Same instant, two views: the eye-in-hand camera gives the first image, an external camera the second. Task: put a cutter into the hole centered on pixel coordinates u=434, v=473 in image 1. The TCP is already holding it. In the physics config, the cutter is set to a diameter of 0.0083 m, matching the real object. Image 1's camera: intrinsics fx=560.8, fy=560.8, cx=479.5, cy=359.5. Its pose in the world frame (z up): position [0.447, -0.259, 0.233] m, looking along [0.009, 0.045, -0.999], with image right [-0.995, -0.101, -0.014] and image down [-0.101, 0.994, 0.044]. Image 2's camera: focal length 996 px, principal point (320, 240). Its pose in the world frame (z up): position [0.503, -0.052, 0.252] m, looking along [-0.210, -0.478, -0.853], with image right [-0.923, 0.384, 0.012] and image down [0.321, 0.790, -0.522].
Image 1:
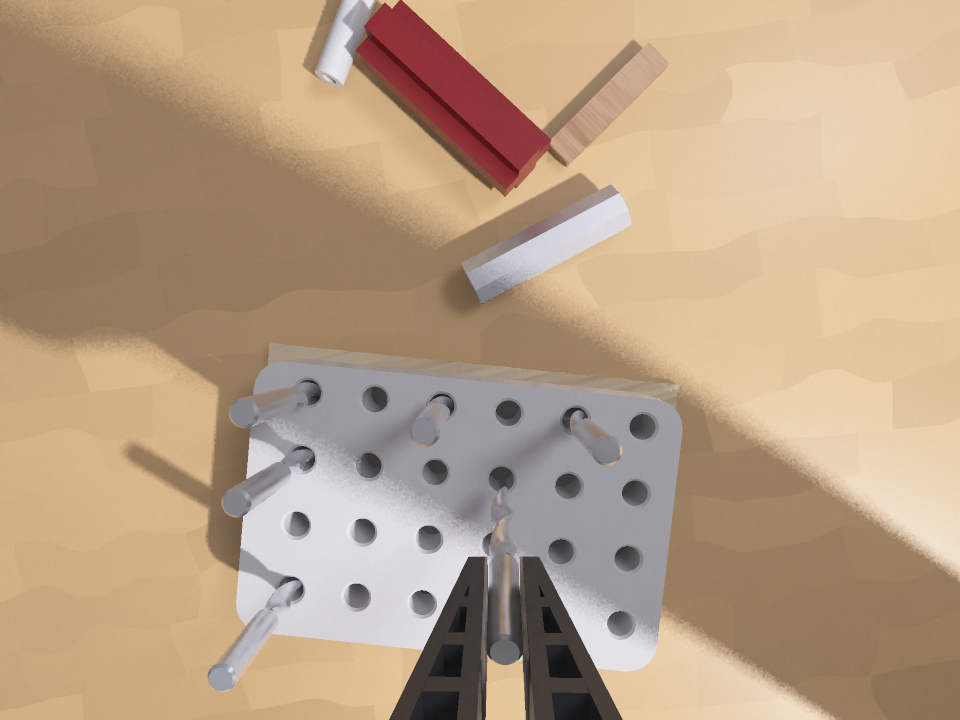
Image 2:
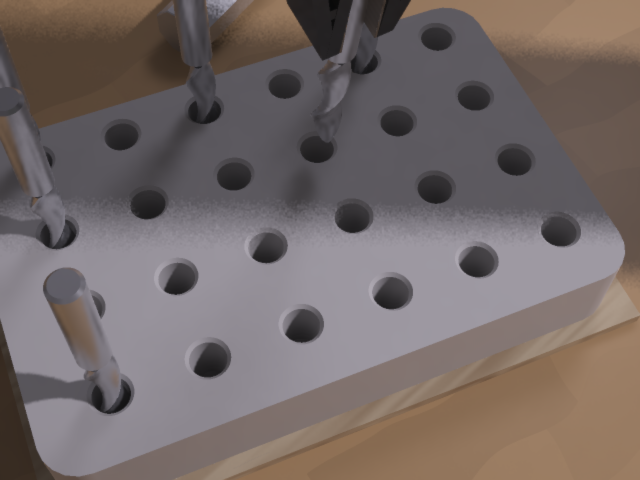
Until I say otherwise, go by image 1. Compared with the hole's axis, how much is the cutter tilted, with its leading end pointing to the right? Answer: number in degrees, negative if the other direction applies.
1
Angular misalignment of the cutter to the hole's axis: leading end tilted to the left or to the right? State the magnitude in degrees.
right, 1°
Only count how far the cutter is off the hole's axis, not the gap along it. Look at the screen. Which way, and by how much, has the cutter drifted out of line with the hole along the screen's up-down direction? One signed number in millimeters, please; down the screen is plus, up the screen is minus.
+5.5 mm
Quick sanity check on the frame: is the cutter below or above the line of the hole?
Below
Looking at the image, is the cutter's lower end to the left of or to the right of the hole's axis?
right
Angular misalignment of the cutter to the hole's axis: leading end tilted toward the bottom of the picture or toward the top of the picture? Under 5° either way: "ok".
up
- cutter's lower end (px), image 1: (502, 496)
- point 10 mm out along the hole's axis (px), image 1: (432, 480)
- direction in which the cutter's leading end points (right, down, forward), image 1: [0.03, -0.24, 0.97]
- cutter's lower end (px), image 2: (323, 129)
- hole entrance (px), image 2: (233, 174)
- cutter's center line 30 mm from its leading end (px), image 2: (334, 72)
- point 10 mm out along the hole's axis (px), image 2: (231, 152)
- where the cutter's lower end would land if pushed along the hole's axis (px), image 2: (322, 154)
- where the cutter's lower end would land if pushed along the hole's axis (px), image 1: (502, 488)
